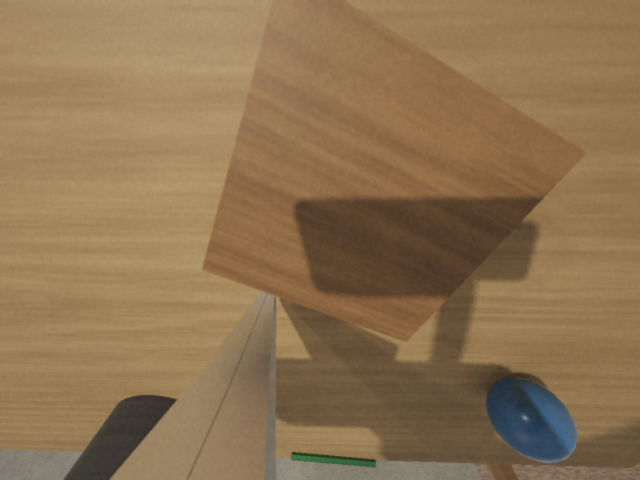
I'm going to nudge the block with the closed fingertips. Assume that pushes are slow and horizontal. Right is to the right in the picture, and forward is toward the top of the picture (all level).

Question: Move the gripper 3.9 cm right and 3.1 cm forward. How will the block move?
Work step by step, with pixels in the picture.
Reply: The push goes from [270, 295] to [366, 231].
In the picture, it goes mostly right.
The center of mass is at [357, 196]. Projected to the push's height, it's at [354, 187].
The push's line passes below the center of mass.
Pushing right, below the center of mass, turns it counterclockwise.
Answer: It slides, and turns counterclockwise by about 25° (seen from above).
